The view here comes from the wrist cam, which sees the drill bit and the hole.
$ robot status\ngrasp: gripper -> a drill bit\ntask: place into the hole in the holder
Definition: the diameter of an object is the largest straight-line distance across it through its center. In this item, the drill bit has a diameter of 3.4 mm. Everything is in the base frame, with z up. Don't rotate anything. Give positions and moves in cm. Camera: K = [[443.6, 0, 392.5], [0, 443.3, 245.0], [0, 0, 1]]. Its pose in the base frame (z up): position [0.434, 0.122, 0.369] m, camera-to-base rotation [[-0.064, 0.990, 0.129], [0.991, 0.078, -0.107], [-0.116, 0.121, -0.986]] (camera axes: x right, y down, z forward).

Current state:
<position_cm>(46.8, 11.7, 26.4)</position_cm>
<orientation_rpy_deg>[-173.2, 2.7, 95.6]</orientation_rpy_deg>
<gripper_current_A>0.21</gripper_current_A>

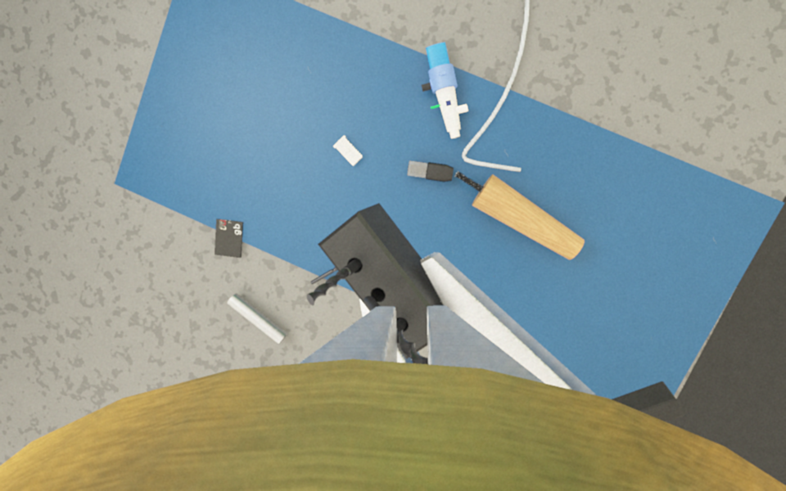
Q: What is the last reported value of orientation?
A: [-173.2, 2.7, 95.6]
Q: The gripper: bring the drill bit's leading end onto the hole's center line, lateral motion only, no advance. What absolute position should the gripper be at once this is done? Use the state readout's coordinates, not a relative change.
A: (47.0, 11.7, 26.4)
